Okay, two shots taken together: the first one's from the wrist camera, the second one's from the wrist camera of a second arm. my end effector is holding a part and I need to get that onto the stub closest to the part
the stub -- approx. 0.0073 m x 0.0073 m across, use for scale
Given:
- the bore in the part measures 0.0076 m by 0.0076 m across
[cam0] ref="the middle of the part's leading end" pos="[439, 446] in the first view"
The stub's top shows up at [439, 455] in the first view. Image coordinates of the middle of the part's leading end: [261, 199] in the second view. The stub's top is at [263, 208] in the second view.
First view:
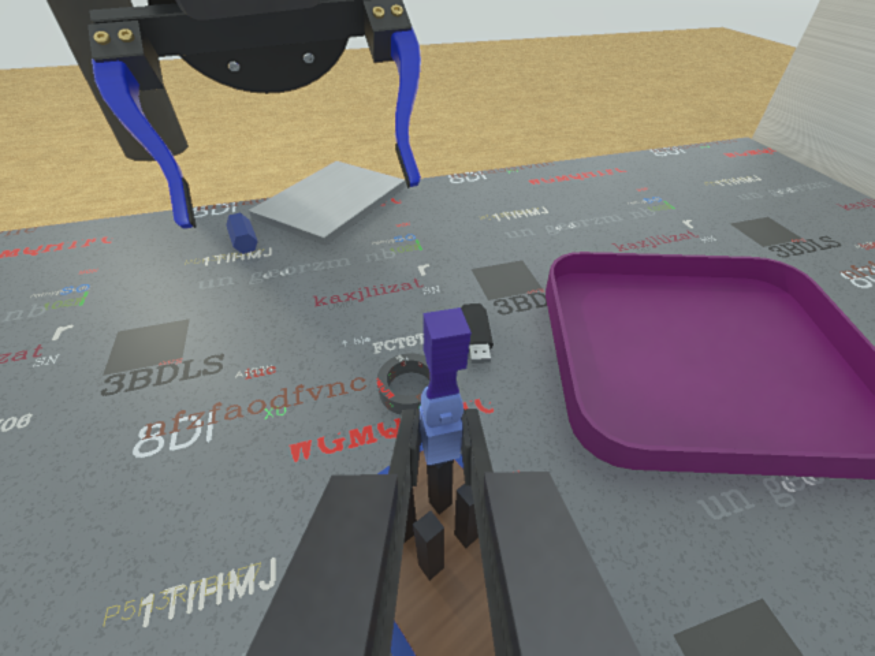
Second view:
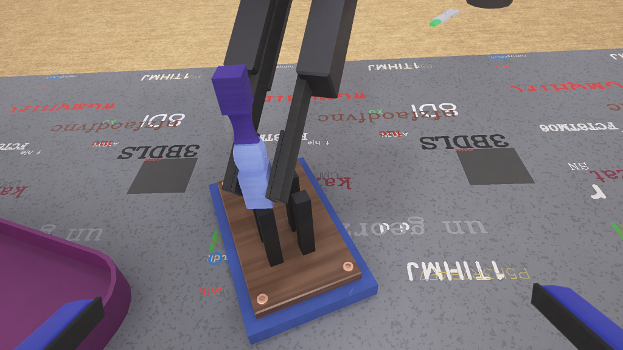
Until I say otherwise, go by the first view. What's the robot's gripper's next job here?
Turn the part 24° counterclockwise, as seen from its top. Then slide it straight on.
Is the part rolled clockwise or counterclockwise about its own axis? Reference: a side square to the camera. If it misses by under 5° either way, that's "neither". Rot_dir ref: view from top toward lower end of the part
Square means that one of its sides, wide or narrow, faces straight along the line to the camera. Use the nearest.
Counterclockwise
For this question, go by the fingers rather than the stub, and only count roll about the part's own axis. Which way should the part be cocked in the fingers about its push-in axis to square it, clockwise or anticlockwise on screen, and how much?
clockwise, 14°
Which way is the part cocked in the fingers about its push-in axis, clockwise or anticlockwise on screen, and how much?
anticlockwise, 14°
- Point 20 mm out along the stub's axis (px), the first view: [439, 425]
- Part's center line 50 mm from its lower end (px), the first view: [444, 354]
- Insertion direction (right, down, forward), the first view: [-0.01, 0.71, 0.70]
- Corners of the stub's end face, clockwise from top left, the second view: [254, 205], [269, 200], [273, 211], [258, 216]
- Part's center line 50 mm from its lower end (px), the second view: [237, 102]
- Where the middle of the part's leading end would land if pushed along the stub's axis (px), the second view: [263, 208]
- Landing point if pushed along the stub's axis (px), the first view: [439, 455]
